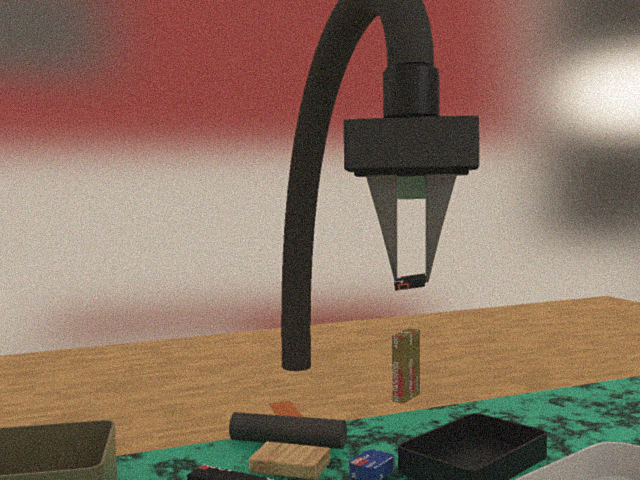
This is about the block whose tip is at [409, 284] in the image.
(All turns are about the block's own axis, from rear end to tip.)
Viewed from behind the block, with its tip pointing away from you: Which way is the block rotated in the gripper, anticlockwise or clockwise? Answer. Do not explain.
Clockwise

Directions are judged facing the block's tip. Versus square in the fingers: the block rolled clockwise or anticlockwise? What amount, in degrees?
8° anticlockwise
